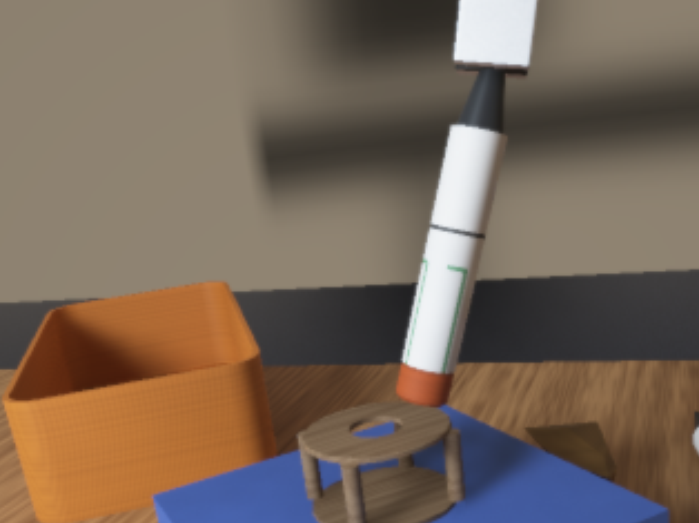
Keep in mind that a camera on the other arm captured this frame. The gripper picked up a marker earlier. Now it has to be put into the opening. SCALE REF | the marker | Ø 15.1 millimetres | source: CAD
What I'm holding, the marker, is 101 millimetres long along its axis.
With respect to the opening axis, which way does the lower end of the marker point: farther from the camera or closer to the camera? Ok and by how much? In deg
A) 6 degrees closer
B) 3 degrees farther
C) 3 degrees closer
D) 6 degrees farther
A

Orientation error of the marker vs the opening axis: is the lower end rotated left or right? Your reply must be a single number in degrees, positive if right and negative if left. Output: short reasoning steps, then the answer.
Lower end at (421, 399)
50 mm back along its center line: (459, 223)
If it were straight, that would be at (402, 222)
The difference has a component of 57.9 px right
At about 3.77 px/mm, that's 57.9 / 3.77 = 15.4 mm
Its tail end leans asin(15.4 / 50) = 18° that way, so its lower end points left
Answer: -18

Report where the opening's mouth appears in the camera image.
(375, 426)

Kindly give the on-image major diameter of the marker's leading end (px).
46

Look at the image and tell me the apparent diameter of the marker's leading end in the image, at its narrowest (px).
10

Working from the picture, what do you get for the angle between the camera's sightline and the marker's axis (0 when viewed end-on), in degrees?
77

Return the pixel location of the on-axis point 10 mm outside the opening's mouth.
(371, 394)

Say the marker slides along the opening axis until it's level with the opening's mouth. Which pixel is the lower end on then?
(423, 423)

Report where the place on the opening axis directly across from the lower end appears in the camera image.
(373, 403)
